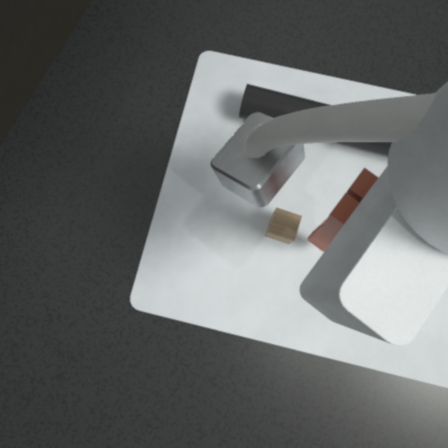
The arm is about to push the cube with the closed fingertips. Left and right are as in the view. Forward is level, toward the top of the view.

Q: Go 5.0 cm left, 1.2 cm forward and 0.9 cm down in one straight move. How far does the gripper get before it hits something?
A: About 1.2 cm
